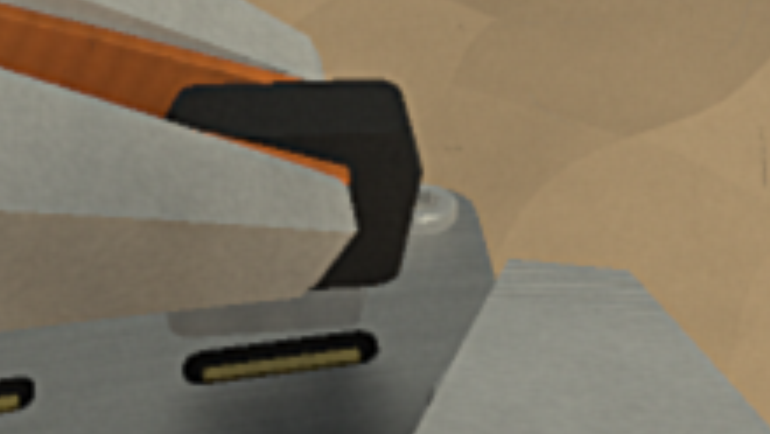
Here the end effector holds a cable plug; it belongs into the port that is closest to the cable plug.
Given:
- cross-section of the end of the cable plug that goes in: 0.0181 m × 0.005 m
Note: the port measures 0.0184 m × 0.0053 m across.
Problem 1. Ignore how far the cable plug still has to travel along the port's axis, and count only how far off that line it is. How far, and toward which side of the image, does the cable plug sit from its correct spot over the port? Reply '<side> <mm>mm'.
left 1mm

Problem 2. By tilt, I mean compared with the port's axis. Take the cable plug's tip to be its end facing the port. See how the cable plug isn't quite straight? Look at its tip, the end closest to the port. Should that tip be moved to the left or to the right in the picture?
Right

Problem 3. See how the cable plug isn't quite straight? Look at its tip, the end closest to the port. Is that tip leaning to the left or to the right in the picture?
Left

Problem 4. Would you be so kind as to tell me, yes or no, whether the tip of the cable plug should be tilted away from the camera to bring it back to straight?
No

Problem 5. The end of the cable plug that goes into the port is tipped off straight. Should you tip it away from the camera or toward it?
toward

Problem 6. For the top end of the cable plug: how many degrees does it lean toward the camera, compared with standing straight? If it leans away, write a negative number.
+16°

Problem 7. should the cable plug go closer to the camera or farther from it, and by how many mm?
closer to the camera, 1 mm

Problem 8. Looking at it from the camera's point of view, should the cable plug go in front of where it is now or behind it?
front

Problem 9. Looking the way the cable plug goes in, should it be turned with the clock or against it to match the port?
With it

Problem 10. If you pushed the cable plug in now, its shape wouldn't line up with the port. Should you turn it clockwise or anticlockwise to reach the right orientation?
Turn it clockwise.
